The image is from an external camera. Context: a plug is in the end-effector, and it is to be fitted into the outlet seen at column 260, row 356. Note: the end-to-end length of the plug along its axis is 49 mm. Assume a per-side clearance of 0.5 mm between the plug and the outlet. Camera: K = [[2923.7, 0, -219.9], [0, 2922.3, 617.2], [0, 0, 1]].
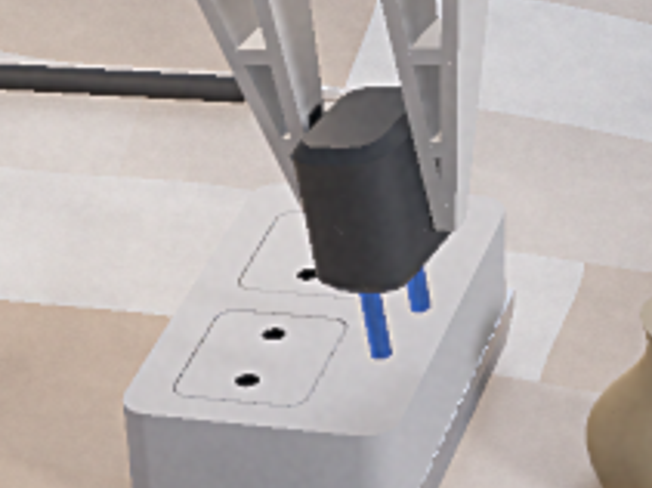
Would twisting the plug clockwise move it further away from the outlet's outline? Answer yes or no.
Yes
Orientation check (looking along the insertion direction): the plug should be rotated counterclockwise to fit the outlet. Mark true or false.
True
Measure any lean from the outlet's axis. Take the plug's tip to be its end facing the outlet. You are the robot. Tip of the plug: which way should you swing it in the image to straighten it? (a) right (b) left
b
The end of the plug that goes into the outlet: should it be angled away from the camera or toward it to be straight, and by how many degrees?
Away from the camera, 2°
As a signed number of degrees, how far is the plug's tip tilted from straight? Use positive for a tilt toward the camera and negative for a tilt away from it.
+2°
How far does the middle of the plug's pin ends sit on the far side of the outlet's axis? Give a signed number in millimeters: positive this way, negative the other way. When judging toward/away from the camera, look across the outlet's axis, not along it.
-10.0
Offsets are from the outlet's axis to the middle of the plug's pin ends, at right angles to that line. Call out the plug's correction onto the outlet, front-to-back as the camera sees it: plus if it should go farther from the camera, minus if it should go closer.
+10.0 mm
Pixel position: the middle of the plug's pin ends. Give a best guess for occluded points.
x=401, y=332
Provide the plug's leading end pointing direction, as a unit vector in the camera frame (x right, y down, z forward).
[0.27, 0.82, 0.51]
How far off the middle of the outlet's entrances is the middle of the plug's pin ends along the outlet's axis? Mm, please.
9.5 mm
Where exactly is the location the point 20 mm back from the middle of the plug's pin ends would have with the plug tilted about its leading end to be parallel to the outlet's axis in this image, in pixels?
x=398, y=246
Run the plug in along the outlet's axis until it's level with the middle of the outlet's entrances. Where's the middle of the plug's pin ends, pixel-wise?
x=403, y=372
